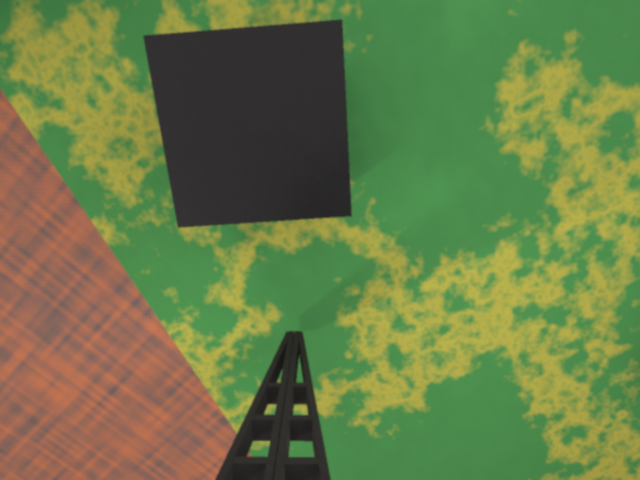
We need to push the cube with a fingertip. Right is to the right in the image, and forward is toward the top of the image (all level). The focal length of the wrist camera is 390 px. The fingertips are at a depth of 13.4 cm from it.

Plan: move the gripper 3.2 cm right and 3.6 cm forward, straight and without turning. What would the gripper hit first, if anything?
Nothing
